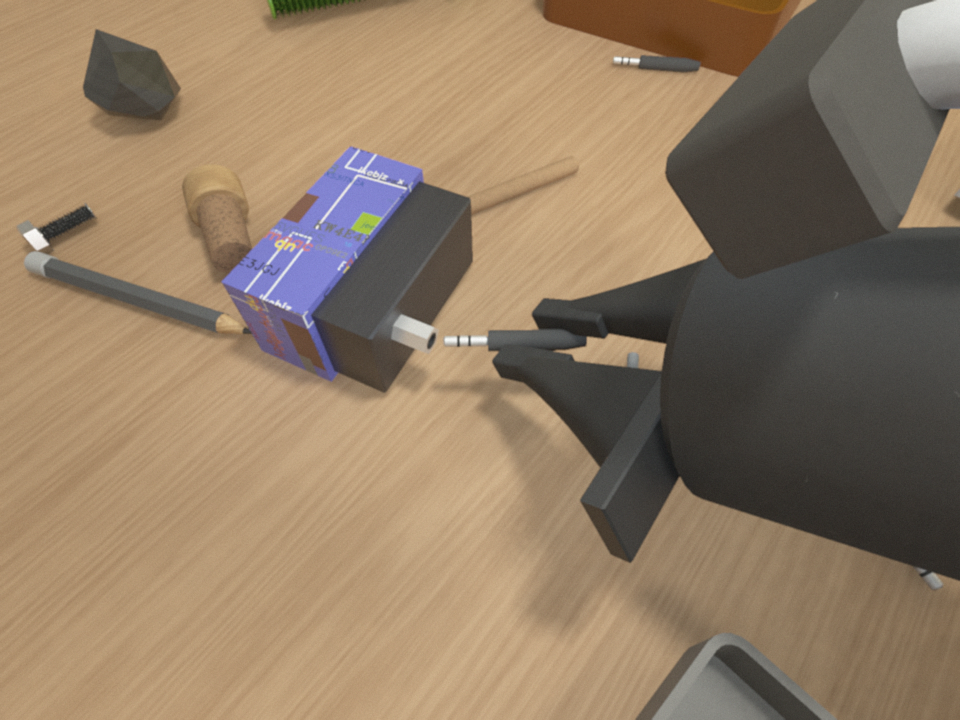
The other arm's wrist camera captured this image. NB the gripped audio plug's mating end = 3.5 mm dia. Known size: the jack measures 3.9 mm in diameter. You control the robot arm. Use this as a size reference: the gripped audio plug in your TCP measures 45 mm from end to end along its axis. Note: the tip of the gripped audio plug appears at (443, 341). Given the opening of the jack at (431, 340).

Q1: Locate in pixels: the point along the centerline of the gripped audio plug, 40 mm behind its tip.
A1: (570, 339)
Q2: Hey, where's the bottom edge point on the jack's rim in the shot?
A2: (429, 346)
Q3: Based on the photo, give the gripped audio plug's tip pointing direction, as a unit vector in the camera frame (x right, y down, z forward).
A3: [-1.00, 0.01, 0.01]
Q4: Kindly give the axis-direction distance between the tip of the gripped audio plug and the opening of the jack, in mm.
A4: 4.6 mm
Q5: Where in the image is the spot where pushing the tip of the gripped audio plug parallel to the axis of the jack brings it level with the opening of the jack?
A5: (431, 336)
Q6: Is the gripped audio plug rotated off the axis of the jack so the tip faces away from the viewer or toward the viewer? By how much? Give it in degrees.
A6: toward, 14.1°
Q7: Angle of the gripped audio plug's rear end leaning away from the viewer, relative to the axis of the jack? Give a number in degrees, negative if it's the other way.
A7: +14.1
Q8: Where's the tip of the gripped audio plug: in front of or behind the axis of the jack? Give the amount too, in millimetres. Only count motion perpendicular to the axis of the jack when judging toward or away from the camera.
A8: in front, 2.1 mm
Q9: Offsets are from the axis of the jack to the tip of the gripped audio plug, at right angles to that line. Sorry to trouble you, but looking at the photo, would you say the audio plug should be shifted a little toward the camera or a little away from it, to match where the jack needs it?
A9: away
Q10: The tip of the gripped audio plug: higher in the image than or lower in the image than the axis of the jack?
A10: higher
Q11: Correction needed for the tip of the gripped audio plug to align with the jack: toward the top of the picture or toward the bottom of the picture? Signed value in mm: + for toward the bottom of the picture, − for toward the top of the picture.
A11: +1.3
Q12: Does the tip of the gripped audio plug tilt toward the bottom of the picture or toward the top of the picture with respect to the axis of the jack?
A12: down
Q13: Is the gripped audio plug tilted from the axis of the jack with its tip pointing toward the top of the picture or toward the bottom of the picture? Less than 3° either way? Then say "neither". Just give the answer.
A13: down
